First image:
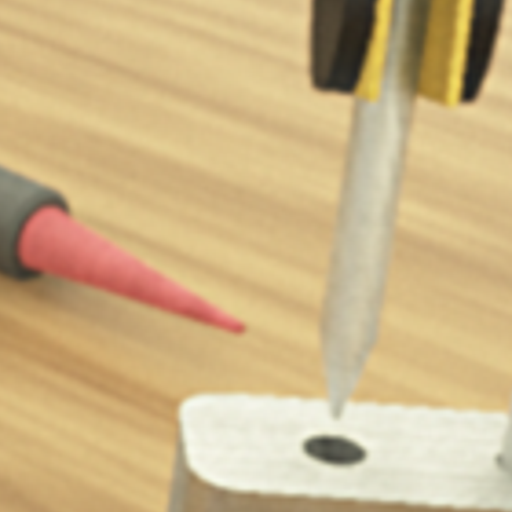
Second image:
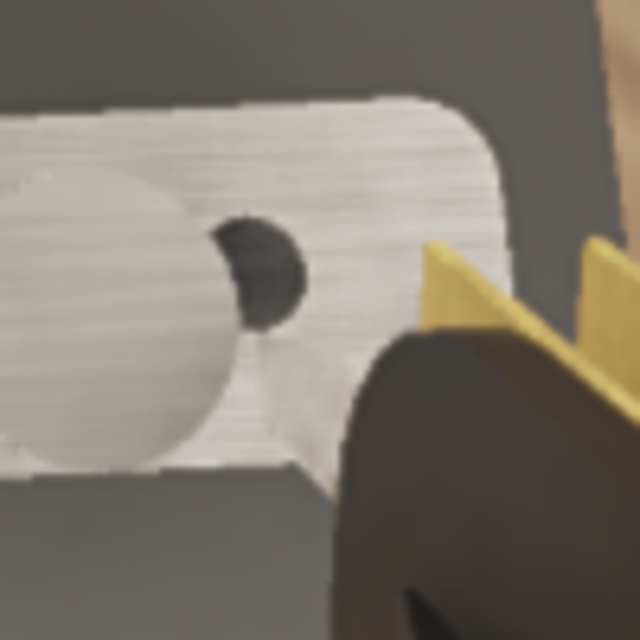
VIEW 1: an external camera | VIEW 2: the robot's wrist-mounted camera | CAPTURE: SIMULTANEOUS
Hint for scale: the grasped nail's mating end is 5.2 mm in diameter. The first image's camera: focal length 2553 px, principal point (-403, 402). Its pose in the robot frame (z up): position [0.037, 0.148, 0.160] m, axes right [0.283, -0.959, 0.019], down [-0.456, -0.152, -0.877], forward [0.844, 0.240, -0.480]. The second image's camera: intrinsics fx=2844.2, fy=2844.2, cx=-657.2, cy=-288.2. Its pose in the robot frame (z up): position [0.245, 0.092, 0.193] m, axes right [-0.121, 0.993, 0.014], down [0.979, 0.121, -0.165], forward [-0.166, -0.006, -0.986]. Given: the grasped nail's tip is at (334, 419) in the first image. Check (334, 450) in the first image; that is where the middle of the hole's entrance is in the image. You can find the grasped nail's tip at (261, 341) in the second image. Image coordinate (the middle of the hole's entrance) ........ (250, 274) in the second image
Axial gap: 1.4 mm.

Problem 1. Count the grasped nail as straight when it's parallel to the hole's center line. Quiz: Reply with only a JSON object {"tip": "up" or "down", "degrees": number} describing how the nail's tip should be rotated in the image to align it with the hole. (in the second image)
{"tip": "down", "degrees": 15}
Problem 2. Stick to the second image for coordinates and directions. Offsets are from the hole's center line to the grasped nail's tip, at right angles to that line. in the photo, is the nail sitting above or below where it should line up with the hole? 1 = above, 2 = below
2
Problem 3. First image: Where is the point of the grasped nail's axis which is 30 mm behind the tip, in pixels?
(387, 82)
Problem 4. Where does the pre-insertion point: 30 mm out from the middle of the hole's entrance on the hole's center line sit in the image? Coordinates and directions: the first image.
(391, 134)
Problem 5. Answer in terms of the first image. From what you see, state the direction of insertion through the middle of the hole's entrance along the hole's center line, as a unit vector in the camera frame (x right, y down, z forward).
[-0.02, 0.88, 0.48]
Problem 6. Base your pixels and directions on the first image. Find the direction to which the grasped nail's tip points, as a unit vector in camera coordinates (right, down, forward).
[-0.08, 0.97, 0.24]
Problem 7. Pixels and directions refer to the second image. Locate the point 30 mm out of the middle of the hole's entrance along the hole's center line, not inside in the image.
(500, 296)
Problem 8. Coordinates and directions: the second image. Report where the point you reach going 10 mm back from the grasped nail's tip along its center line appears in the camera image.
(330, 411)
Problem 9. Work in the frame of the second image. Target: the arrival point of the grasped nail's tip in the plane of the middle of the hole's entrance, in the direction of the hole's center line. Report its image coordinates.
(251, 340)
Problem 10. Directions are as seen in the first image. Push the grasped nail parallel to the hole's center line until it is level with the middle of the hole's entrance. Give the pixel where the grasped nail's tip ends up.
(332, 432)
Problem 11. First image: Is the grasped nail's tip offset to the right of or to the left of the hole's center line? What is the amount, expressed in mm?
Left, 0.4 mm
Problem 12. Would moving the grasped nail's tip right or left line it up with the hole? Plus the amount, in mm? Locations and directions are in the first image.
Right, 0.4 mm
